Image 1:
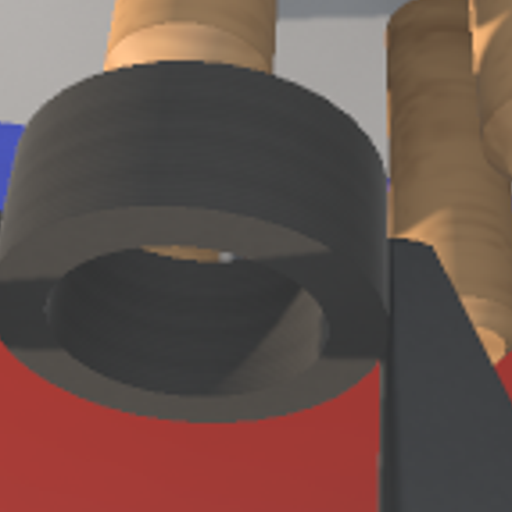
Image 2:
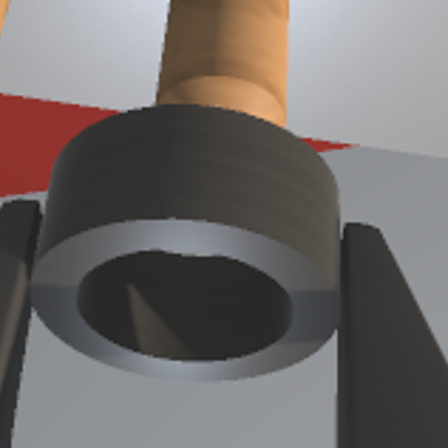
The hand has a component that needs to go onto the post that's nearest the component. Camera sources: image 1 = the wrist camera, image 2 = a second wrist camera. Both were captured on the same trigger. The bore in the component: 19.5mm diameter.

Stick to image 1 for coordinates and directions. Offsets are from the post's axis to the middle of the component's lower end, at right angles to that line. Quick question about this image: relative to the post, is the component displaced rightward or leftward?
It's displaced rightward.
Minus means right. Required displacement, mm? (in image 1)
1.8 mm
